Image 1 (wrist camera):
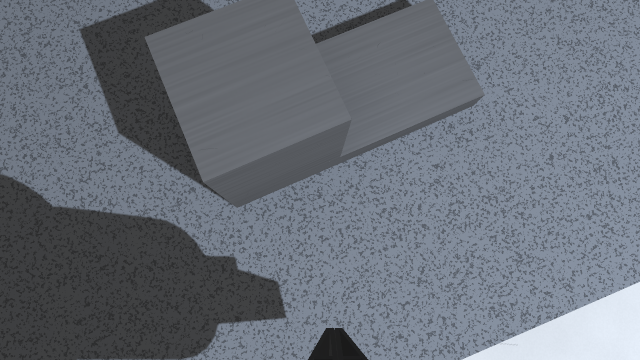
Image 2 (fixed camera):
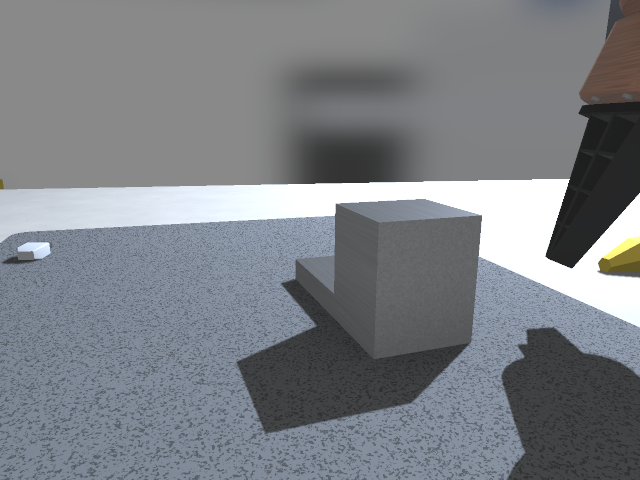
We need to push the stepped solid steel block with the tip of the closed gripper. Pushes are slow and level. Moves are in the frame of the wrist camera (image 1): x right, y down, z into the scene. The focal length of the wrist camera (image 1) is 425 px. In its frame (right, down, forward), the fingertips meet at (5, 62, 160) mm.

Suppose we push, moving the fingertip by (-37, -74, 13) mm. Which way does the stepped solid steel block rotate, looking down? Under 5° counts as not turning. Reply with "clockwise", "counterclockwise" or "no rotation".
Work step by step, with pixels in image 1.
The push goes from (333, 345) to (240, 150).
In image 1, it goes mostly up.
The center of mass is at (292, 103).
The push's line passes left of the center of mass.
Pushing up, left of the center of mass, turns it clockwise.
Answer: clockwise

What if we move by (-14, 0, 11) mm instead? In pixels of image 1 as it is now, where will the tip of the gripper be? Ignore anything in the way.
(298, 334)

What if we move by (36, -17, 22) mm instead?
(416, 285)
